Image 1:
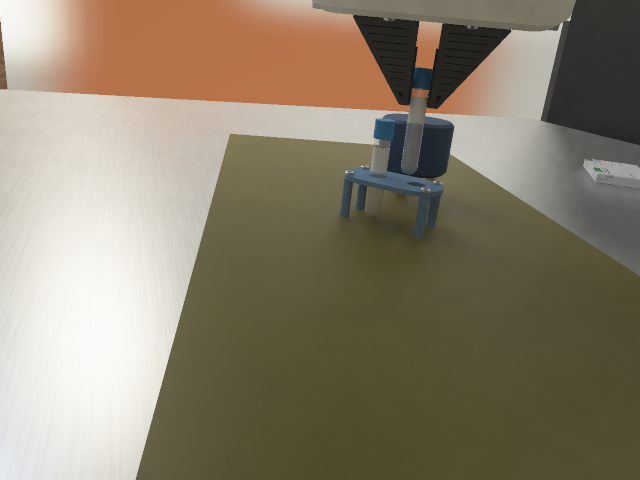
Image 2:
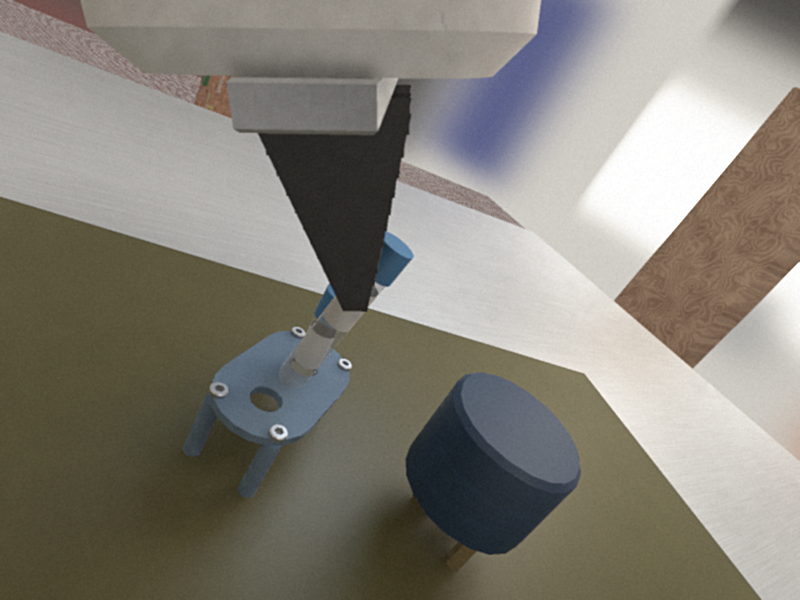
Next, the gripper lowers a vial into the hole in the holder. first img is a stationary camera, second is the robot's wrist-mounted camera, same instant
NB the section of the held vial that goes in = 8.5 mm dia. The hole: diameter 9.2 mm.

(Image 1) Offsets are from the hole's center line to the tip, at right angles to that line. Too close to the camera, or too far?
Too far.
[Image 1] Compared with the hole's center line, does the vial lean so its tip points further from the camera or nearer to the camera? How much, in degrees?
9° nearer
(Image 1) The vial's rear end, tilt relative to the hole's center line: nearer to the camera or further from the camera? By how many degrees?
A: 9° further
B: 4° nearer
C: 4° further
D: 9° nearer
A
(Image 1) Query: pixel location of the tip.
(408, 174)
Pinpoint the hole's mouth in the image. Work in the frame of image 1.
(416, 184)
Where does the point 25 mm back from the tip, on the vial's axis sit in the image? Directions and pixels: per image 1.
(415, 125)
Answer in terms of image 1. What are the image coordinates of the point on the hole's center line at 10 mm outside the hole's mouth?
(419, 165)
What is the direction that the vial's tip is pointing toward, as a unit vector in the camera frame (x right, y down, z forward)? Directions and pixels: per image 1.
[-0.12, 0.97, 0.20]
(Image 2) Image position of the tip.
(287, 382)
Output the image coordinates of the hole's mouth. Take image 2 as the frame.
(266, 398)
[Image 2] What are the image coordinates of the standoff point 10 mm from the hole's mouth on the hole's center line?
(279, 373)
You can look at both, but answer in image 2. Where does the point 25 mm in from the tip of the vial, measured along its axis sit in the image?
(335, 322)
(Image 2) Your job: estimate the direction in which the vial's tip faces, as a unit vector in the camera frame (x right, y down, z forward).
[-0.60, 0.71, 0.38]
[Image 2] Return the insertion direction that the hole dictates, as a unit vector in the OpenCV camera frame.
[-0.47, 0.78, 0.42]
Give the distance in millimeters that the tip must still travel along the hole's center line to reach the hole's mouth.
3.8 mm
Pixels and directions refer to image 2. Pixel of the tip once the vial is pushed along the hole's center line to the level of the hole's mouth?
(282, 392)
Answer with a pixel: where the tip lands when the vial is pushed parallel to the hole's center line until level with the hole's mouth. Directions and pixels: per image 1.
(406, 181)
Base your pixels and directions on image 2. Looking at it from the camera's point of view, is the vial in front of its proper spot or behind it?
behind
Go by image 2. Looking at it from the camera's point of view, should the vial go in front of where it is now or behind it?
front
